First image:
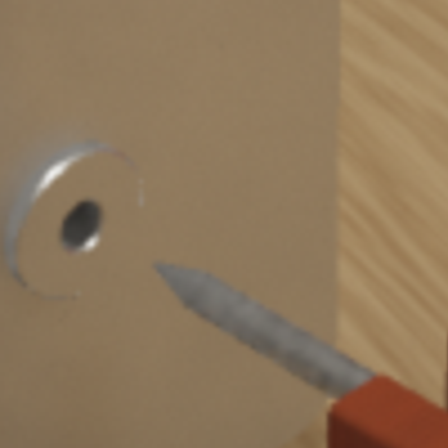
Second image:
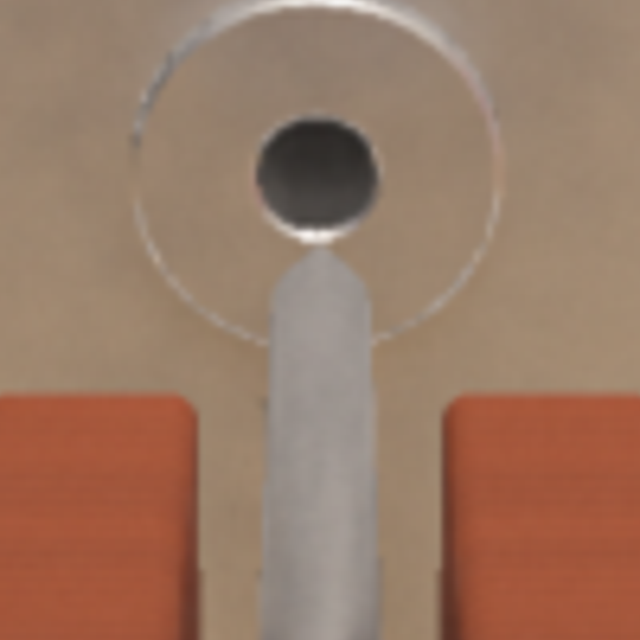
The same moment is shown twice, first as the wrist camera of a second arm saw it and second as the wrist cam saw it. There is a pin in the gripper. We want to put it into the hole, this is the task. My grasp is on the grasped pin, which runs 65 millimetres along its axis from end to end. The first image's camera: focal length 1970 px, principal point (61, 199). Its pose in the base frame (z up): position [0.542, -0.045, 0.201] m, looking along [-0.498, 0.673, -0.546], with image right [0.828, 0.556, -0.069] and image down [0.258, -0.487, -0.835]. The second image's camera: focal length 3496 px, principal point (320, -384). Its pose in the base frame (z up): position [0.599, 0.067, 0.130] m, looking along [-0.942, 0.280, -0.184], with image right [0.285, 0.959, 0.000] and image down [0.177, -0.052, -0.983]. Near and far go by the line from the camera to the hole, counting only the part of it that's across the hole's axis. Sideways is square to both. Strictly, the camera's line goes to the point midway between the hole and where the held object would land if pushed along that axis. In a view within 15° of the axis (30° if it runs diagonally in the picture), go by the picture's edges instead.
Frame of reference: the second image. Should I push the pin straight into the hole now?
Not yet. Move the pin 0.8 mm away from the camera. Then slide it straight in.

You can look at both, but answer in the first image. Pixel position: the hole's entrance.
(82, 226)

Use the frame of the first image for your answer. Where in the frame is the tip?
(155, 264)

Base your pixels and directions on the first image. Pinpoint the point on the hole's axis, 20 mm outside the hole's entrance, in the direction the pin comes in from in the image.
(192, 293)

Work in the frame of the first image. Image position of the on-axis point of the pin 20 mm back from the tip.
(274, 337)

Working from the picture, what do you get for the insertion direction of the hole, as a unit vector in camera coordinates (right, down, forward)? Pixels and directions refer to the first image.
[-0.64, -0.39, 0.67]

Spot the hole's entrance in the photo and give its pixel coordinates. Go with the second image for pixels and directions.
(316, 176)

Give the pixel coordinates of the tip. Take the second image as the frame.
(320, 252)

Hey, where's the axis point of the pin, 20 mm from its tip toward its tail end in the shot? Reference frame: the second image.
(320, 411)

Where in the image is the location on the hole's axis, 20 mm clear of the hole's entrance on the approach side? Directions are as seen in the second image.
(316, 315)

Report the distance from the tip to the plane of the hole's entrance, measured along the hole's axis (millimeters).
13.4 mm

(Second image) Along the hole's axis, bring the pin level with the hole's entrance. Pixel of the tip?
(320, 163)

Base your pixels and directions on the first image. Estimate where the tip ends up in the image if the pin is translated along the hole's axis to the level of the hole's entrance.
(83, 220)
